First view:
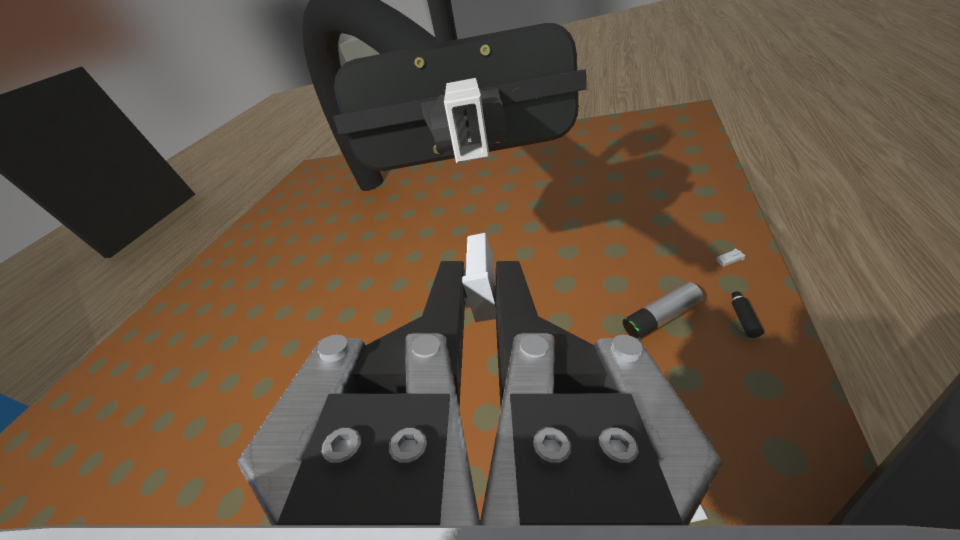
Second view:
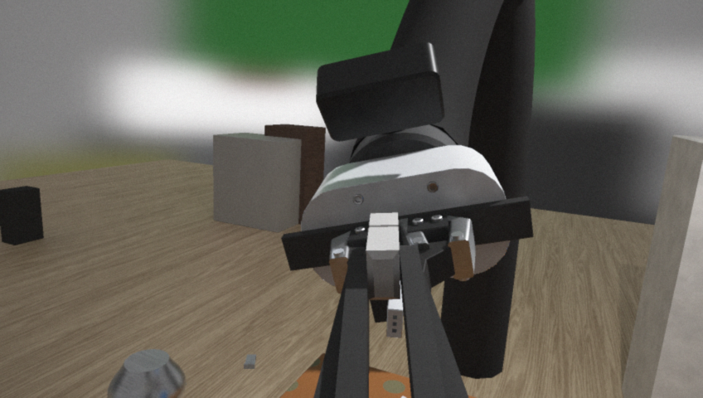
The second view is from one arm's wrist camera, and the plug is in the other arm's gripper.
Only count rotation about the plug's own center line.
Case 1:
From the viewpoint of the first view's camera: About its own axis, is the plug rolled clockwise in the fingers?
No

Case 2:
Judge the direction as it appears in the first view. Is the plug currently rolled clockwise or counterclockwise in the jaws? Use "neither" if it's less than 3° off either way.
Counterclockwise

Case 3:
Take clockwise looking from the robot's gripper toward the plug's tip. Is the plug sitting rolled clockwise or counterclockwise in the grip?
Counterclockwise

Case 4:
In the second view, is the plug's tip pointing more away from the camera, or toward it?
Toward
